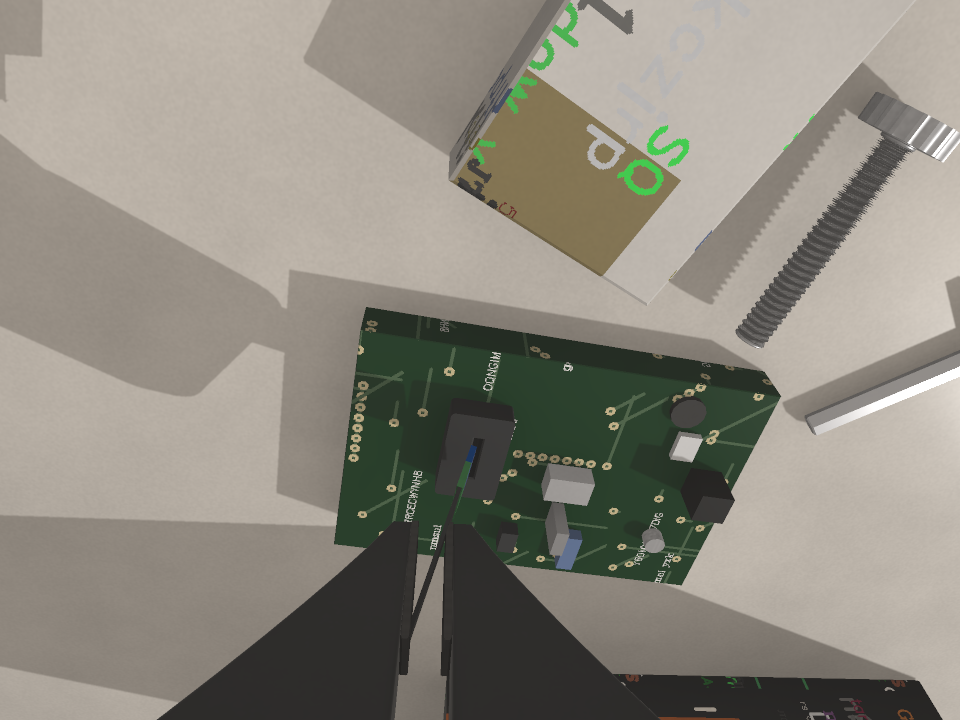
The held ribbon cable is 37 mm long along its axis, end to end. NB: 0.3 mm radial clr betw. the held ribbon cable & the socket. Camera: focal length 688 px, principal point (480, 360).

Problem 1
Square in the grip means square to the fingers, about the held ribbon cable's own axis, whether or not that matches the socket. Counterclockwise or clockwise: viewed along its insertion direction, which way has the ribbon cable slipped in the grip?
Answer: It has slipped clockwise in the grip.

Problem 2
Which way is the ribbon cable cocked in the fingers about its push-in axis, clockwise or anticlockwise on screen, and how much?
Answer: clockwise, 7°

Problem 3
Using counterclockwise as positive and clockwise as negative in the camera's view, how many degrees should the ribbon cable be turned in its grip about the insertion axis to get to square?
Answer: +7°

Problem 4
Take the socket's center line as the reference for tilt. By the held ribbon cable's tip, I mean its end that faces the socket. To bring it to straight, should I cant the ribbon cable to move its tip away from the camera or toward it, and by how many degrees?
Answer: Tip away from the camera, 6°

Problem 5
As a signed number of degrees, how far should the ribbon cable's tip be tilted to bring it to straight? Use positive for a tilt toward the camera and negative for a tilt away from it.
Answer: -6°

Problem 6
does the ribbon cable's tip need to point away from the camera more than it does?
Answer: yes

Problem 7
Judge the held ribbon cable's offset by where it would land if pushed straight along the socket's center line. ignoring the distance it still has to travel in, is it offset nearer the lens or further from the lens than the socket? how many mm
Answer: nearer the lens, 2.1 mm

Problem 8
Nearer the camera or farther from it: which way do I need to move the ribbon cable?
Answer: Farther from it.

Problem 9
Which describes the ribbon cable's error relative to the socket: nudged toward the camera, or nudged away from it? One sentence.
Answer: It's nudged toward the camera.

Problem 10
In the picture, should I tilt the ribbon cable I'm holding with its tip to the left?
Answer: Yes

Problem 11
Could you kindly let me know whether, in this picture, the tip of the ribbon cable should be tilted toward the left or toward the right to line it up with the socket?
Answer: The tip should be tilted toward the left.

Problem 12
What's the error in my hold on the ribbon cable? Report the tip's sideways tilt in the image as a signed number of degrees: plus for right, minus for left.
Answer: 15°

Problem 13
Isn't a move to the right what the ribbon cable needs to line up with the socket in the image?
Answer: Yes

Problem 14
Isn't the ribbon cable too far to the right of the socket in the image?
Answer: No

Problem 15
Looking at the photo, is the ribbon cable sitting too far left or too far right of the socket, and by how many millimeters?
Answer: Too far left, 0.8 mm
